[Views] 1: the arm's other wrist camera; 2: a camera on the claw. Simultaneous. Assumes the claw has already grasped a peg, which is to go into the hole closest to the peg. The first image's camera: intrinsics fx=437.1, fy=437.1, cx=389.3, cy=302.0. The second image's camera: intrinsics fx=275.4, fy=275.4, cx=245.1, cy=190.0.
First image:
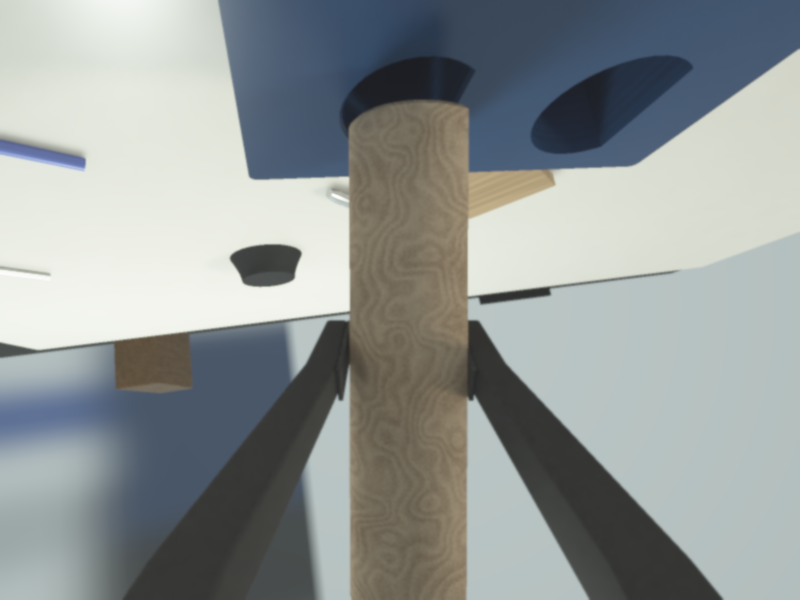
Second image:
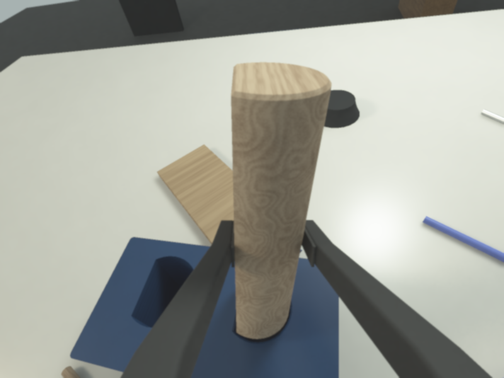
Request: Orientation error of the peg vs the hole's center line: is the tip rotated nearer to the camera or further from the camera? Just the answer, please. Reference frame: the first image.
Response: Nearer
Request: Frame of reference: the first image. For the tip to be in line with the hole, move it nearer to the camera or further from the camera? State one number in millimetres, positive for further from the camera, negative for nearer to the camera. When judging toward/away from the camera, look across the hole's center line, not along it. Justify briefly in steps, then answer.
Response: The first image: tip at (418, 128), hole at (412, 112)
The second image: tip at (255, 306), hole at (257, 305)
Let g be the gap along the axis, d the offset away from the first image's camera, and s the offset to the right in the first image
s ≈ 1.0 mm
In the first image it looks 4.6 mm out along the axis: 0.83 g + 0.56 d = 4.6
In the second image it looks 0.3 mm out along the axis: 0.31 g + 0.94 d + 0.15 s = 0.3
Solving: g = 7.0 mm, d = -2.1 mm
Answer: 2.1
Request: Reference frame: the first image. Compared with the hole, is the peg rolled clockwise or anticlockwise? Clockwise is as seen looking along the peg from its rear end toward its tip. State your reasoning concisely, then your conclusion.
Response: Across its tip, its midline runs from (368, 128) to (469, 128)
Matched to the hole, that would run from (369, 124) to (465, 133)
So it's rolled about 14° anticlockwise
Answer: Anticlockwise
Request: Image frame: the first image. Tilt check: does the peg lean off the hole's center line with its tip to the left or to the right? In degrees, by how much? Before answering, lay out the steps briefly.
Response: Tip at (418, 128)
50 mm back along its center line: (418, 302)
If it were straight, that would be at (451, 295)
The difference has a component of 34.7 px to the left
At about 3.62 px/mm, that's 34.7 / 3.62 = 9.6 mm
Its rear end leans asin(9.6 / 50) = 11° that way, so its tip points to the right
Answer: Right, 11°
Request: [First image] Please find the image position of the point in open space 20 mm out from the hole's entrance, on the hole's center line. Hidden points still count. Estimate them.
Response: (423, 173)
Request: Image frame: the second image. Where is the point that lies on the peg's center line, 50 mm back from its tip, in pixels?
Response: (258, 251)
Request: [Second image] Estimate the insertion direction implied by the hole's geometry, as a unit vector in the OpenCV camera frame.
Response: [0.15, 0.63, 0.76]
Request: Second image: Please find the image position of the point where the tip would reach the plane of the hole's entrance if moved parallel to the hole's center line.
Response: (257, 309)
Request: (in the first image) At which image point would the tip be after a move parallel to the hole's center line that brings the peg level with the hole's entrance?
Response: (414, 107)
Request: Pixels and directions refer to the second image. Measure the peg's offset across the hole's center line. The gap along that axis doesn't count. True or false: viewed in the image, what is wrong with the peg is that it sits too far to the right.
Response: False
